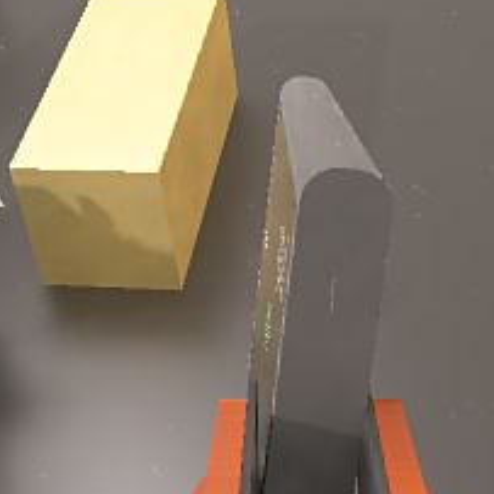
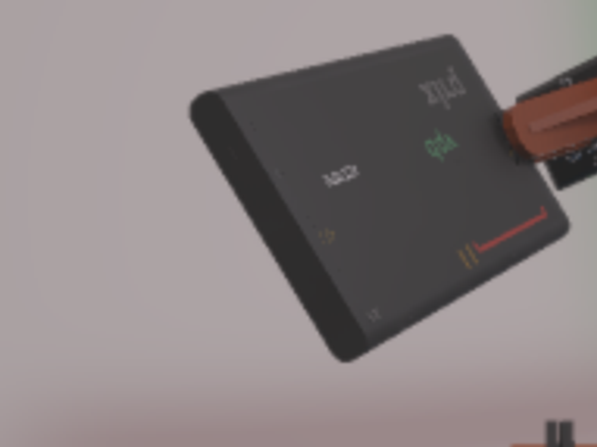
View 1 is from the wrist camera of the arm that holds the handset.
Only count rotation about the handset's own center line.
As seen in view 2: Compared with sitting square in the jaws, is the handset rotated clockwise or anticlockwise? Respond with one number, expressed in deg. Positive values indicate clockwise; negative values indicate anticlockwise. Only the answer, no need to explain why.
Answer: -7

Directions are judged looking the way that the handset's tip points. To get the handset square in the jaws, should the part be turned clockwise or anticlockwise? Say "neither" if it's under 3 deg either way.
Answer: Anticlockwise

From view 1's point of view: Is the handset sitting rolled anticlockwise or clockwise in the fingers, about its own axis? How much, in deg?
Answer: 7 deg clockwise

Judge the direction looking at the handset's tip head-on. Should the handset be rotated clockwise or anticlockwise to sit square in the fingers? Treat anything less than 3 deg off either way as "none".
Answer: Clockwise
